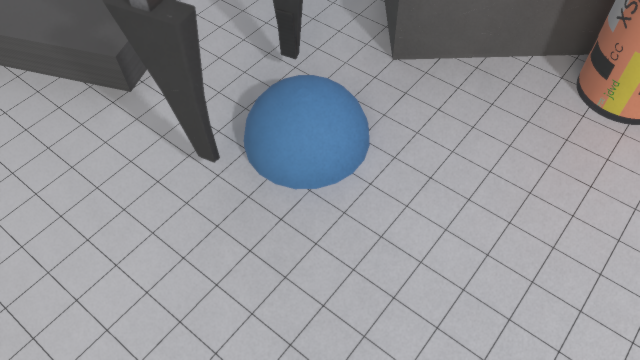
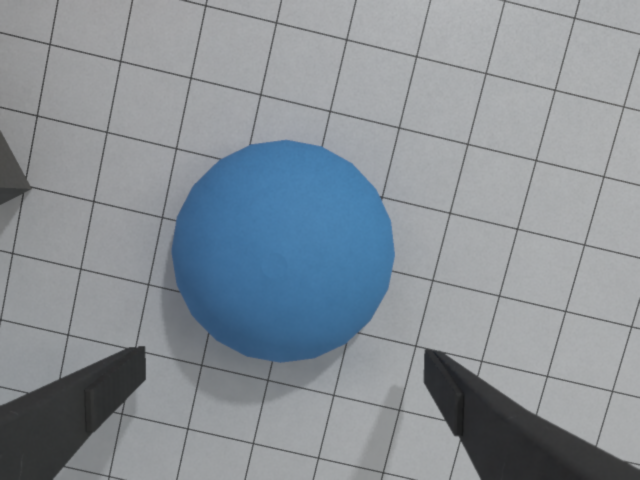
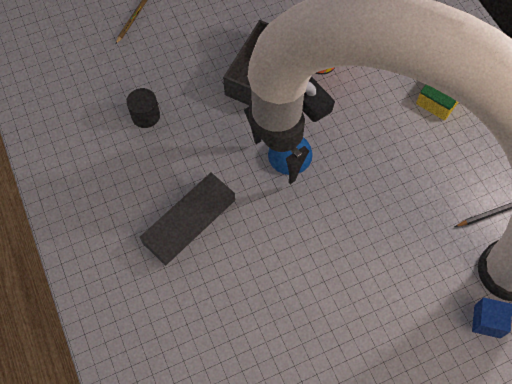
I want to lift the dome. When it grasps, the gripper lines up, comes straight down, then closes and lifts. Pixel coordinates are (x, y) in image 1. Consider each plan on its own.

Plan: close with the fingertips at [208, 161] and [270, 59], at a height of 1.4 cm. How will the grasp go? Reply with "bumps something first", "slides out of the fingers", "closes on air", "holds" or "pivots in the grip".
closes on air

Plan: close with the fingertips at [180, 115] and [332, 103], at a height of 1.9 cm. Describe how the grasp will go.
A finger hits the dome on the way in.
